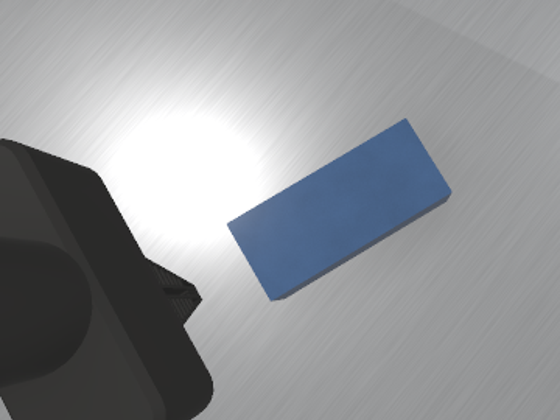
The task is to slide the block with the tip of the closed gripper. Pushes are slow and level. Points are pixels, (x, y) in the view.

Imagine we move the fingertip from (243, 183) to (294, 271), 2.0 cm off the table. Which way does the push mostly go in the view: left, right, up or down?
down

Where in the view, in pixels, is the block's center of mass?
(342, 212)

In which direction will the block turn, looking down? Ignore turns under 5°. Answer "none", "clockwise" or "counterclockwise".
counterclockwise
